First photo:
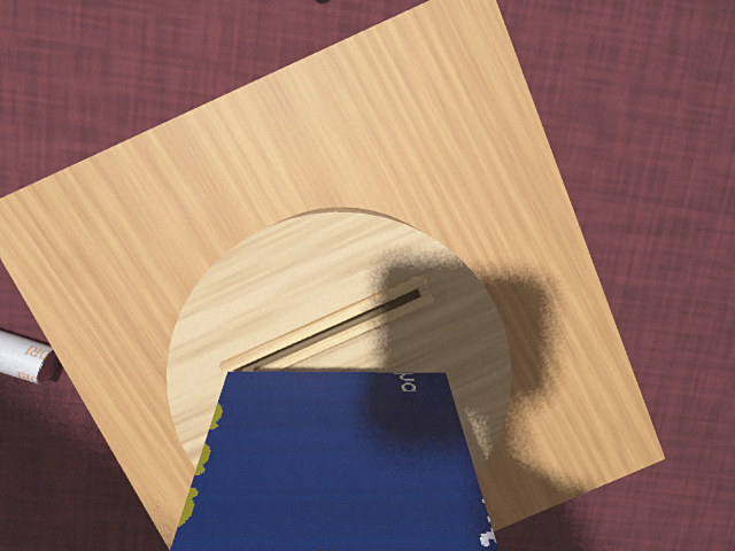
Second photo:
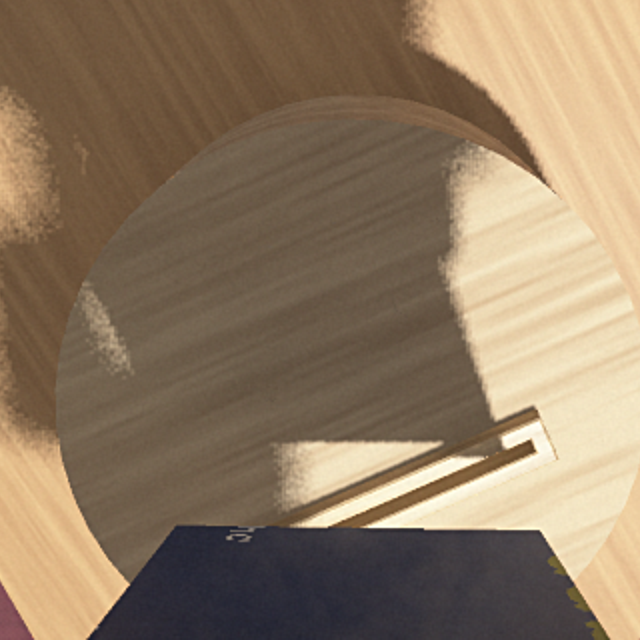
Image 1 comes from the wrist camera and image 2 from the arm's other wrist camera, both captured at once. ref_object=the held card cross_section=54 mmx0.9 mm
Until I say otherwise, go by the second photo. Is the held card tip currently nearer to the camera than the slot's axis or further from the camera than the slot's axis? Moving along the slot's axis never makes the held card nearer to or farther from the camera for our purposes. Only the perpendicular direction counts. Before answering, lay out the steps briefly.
The second photo: tip at [359, 530], slot at [379, 512]
The first photo: tip at [338, 372], slot at [326, 334]
Let g be the gap along the axis, d the offset away from the second photo's camera, and s the offset to the right in the second photo
s ≈ -3.3 mm
In the second photo it looks 2.3 mm out along the axis: 0.52 g + 0.86 d + 0.02 s = 2.3
In the first photo it looks 9.1 mm out along the axis: 0.28 g - 0.95 d + 0.15 s = 9.1
Solving: g = 14.3 mm, d = -5.9 mm
=> Nearer

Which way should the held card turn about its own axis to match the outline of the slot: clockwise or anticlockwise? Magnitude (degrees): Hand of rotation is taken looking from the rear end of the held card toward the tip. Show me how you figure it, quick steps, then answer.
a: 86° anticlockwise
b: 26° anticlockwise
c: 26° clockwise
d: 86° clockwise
Across its tip, its midline runs from [185, 528] to [530, 532]
Matched to the slot, that would run from [199, 607] to [514, 455]
So it's rolled about 26° clockwise
=> b

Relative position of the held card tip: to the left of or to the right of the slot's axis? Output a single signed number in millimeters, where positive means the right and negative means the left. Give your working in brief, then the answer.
Tip at [359, 530], slot at [379, 512]
Gap along the axis ≈ 14.4 mm
Pushed straight in, it lands at [359, 480]
Its miss has a component of 20.0 px to the left
Scale that way ≈ 6.06 px/mm
Offset = 20.0 / 6.06 = 3.3 mm
=> -3.3

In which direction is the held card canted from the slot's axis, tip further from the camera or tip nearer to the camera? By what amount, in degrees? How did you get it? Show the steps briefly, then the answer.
If it were straight, the held card would be seen about 32° from end-on
It's seen about 15° from end-on
Its rear end leans 32 - 15 = 17° nearer to the camera, so its tip points further from the camera
=> 17° further

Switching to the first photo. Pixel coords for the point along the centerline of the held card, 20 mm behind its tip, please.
[337, 430]

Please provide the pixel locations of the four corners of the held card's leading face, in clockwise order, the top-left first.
[233, 370], [440, 372], [439, 375], [233, 373]

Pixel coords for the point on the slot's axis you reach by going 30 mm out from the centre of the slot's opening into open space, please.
[321, 372]

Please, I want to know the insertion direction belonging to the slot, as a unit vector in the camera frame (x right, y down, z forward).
[-0.04, -0.16, 0.99]

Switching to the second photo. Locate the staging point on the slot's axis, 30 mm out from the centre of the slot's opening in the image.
[383, 637]

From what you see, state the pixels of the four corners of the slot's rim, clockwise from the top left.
[224, 572], [531, 439], [536, 452], [231, 584]

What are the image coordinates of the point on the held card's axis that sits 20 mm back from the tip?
[356, 575]

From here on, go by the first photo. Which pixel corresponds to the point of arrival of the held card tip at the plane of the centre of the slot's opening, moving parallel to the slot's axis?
[339, 354]

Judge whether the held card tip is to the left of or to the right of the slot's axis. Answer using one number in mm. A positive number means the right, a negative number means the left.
+3.9

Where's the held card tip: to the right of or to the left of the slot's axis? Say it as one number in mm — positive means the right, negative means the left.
+3.9

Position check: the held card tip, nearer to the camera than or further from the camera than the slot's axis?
Further

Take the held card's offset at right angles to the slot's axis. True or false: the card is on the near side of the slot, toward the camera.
False
